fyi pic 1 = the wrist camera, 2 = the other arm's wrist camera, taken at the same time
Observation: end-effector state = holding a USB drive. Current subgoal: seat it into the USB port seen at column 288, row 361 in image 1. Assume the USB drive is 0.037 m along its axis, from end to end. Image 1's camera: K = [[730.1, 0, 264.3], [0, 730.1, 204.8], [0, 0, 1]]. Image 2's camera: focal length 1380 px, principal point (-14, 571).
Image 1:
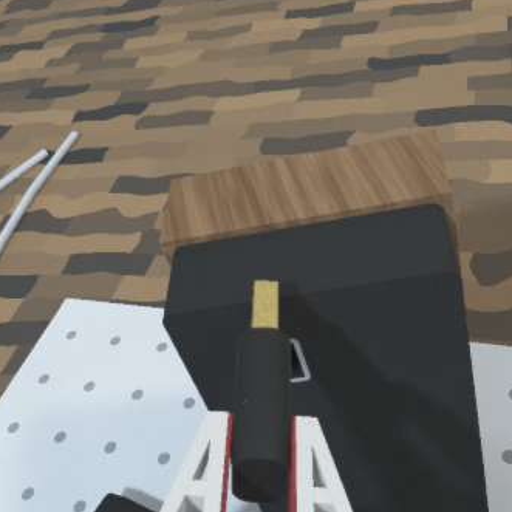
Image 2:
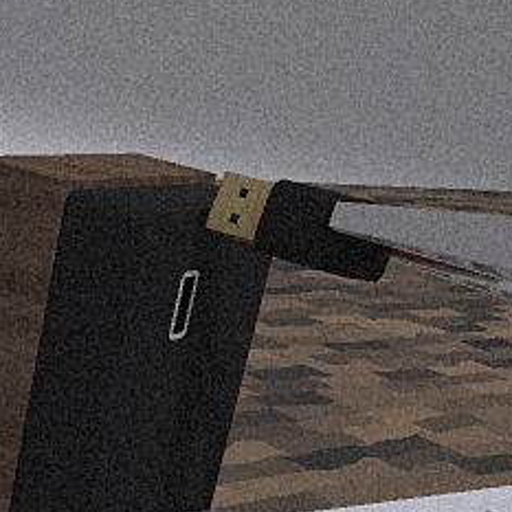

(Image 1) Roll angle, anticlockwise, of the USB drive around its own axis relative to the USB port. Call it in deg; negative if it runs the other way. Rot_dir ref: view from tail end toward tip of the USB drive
-17.6

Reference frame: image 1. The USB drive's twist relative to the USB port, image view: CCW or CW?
CW

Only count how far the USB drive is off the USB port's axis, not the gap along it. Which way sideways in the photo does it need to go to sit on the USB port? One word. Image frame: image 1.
right

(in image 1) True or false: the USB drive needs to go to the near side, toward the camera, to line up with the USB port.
False

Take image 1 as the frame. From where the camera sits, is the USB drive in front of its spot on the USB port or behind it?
in front

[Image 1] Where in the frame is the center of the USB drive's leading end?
(264, 301)

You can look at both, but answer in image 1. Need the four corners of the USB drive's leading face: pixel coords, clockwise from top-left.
(254, 279), (278, 280), (274, 322), (251, 321)

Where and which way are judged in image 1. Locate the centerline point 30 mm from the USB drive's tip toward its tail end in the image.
(260, 441)

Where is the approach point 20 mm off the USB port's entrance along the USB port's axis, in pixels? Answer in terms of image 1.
(288, 446)

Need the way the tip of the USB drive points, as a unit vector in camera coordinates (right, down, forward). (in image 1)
[0.02, -0.65, 0.76]

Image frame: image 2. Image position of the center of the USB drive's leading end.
(218, 202)

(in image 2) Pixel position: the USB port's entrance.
(183, 305)

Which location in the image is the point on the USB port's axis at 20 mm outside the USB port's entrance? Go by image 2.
(267, 332)

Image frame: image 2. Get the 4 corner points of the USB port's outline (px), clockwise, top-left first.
(184, 277), (195, 275), (183, 332), (171, 334)

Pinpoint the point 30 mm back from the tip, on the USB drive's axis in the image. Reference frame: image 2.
(353, 238)

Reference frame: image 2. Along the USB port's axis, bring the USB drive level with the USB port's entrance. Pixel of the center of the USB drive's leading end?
(208, 199)

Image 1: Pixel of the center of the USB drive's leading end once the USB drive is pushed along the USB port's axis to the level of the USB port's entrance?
(265, 292)
